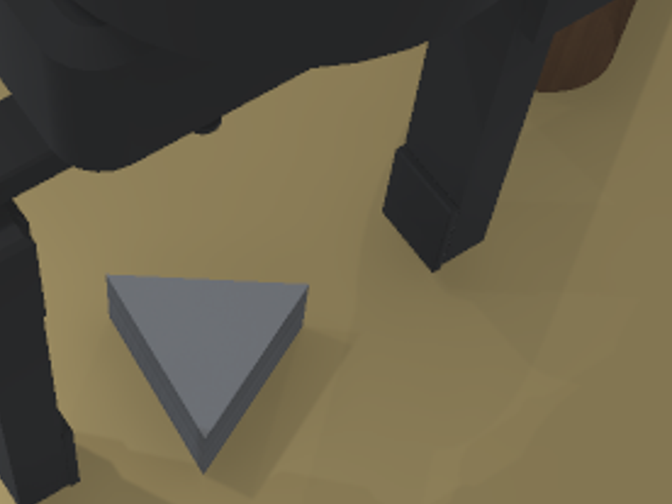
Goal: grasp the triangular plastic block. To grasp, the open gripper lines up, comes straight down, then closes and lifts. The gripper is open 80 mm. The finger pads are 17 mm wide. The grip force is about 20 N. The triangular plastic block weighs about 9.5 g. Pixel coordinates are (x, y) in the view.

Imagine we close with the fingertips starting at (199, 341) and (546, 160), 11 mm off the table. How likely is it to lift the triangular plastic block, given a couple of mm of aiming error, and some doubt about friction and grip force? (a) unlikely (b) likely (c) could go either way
a
